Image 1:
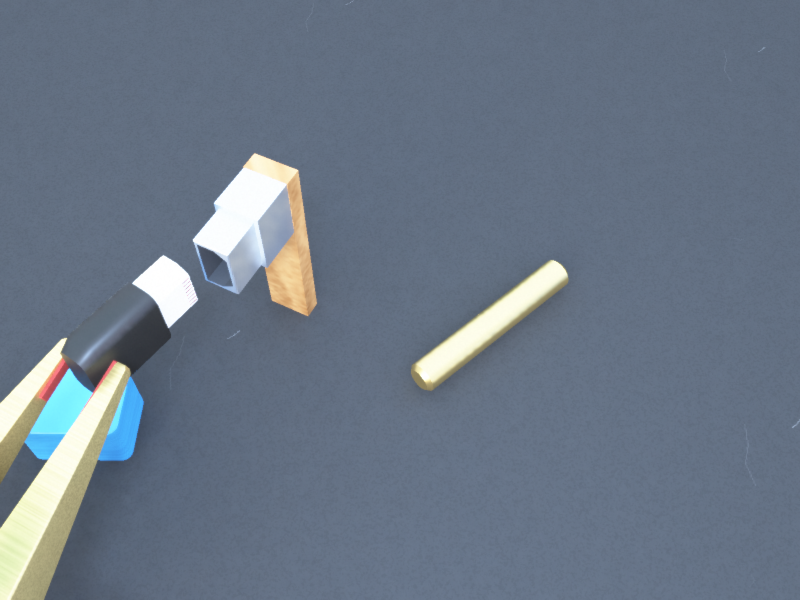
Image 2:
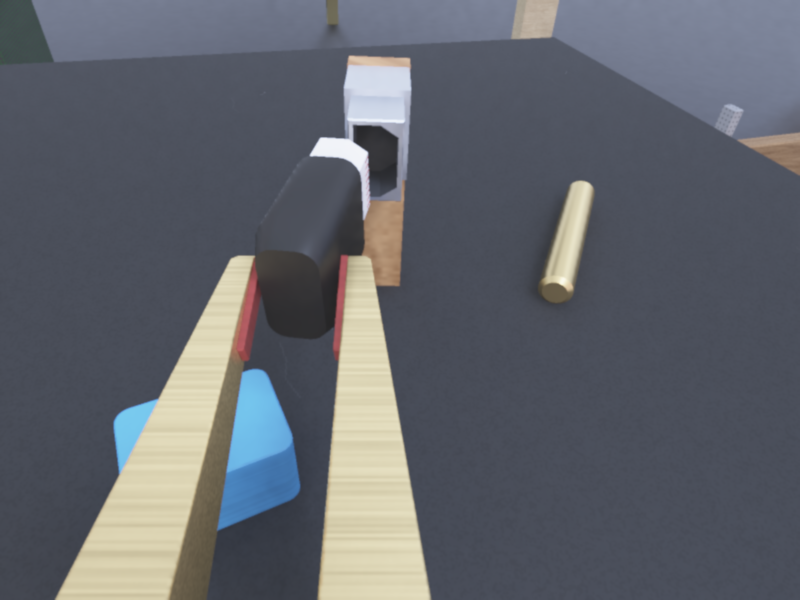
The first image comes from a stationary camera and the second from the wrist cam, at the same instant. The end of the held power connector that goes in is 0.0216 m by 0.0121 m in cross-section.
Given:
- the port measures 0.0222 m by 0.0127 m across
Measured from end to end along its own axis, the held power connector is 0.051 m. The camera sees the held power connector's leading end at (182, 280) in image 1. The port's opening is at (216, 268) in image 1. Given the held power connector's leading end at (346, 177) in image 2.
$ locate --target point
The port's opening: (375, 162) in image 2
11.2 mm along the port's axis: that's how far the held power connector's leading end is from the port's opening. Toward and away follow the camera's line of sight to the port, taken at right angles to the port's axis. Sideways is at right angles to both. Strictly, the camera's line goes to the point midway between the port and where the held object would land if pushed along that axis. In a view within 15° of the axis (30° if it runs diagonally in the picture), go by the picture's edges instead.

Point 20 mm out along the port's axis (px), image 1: (185, 306)
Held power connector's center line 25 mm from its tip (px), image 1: (133, 325)
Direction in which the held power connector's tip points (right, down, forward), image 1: [0.58, -0.66, 0.47]
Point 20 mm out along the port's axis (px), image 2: (373, 198)
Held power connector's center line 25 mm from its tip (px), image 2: (323, 227)
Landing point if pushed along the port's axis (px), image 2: (349, 158)
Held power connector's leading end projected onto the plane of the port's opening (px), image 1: (199, 259)
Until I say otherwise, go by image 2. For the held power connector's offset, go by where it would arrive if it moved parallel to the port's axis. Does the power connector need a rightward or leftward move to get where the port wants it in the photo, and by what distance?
Rightward, 7.6 mm
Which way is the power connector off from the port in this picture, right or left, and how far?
Left, 7.6 mm
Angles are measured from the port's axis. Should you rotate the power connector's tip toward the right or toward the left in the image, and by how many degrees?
Toward the left, 9°
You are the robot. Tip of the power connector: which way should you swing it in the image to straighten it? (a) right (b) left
b
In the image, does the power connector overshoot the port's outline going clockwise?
No.
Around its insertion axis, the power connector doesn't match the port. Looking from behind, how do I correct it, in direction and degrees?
Clockwise by 2°
